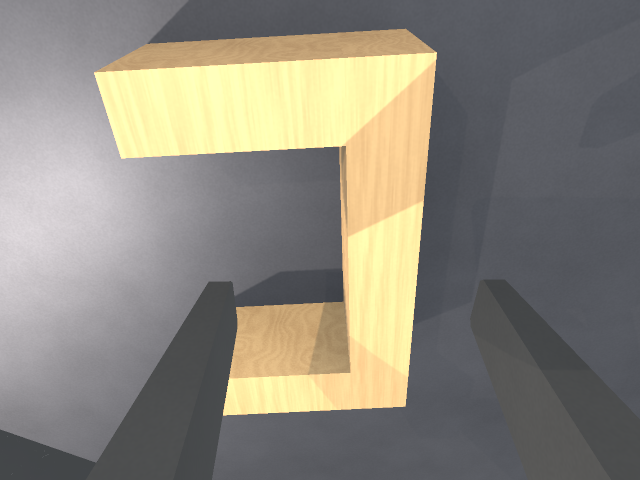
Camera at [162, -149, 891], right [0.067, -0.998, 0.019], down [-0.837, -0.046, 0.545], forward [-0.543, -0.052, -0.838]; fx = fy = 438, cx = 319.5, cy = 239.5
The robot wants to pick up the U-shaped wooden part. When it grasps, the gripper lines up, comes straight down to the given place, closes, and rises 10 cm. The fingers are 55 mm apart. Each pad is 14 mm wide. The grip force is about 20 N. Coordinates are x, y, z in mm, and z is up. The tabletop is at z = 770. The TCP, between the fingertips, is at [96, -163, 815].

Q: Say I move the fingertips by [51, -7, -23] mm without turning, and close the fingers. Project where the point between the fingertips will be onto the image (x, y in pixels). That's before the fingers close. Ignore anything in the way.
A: [405, 43]

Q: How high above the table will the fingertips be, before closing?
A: 22 mm

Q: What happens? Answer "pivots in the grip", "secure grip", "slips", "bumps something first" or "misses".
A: bumps something first
